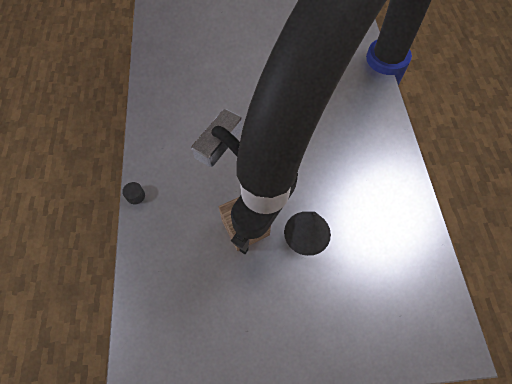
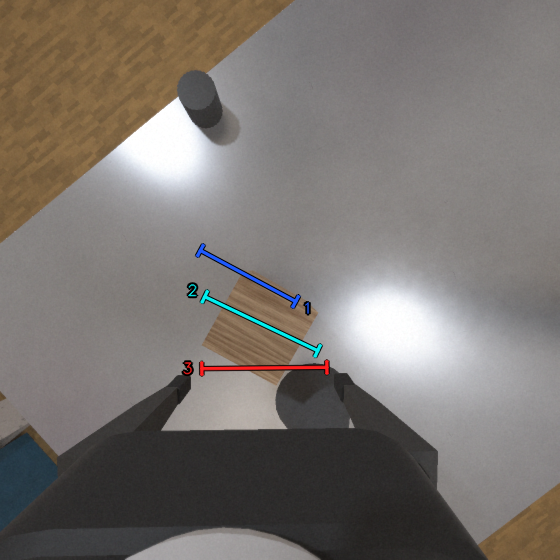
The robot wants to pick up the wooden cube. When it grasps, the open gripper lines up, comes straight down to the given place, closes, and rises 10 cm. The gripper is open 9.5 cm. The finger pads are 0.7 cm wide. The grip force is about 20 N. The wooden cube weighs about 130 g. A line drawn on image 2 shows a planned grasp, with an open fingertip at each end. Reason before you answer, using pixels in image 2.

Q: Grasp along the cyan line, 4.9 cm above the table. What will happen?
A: Open fingertips: (204, 296) and (317, 350)
Way in: clear.
The fingers overlap it by 1.1 cm from their tips.
Width at the pads: 6.0 cm
Once gripped, the pads press on it head-on.
Weight: about 130 g
Center of mass: (263, 318), 0.1 cm horizontally from the middle of where it's gripped
The pads can hold that.
Answer: It's held firmly, and lifts cleanly.
